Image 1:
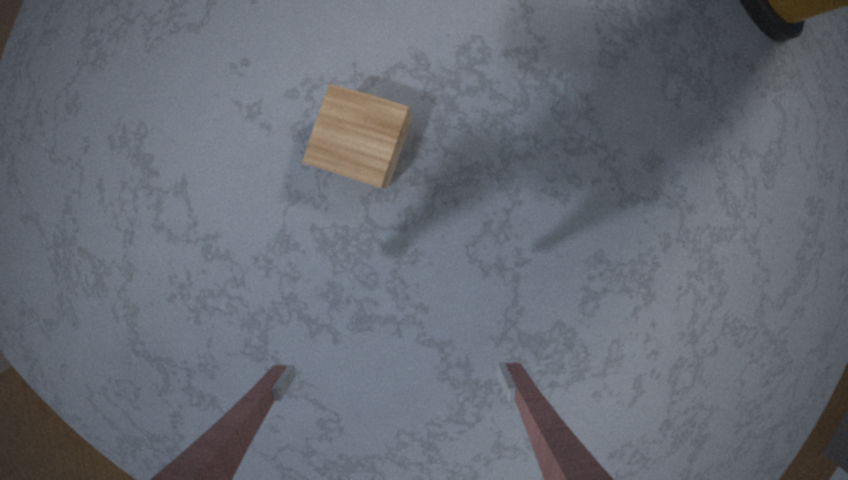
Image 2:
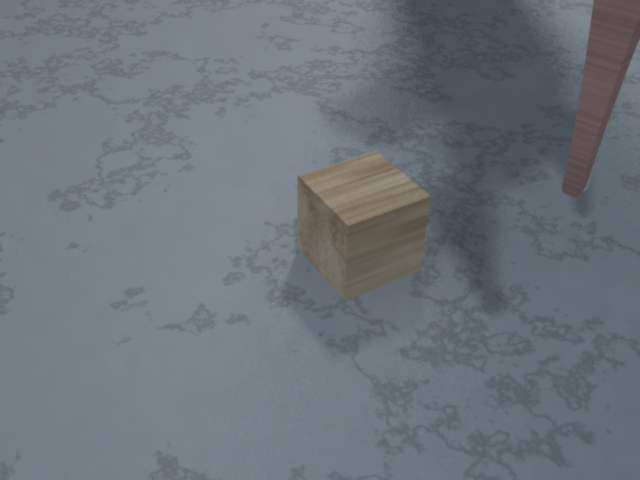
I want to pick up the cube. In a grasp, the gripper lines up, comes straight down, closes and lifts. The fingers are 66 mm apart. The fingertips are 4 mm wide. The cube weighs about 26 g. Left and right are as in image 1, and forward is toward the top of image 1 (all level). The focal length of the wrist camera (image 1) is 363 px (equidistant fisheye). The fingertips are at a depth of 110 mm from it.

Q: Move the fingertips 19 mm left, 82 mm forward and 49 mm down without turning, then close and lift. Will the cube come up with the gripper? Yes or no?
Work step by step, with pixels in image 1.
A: Open fingertips: (283, 136) and (434, 127)
Their height above the table: 31 mm
Way in: clear.
The fingers overlap it by 5 mm from their tips.
Width at the pads: 38 mm
Once gripped, the pads press on it about 20° from head-on.
Weight: about 26 g
Center of mass: (361, 139), 3 mm horizontally from the middle of where it's gripped
The pads can hold that.
Answer: Yes

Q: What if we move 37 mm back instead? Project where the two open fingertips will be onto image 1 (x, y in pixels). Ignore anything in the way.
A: (310, 452) and (488, 452)

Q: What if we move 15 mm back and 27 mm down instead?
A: (320, 370) and (481, 368)
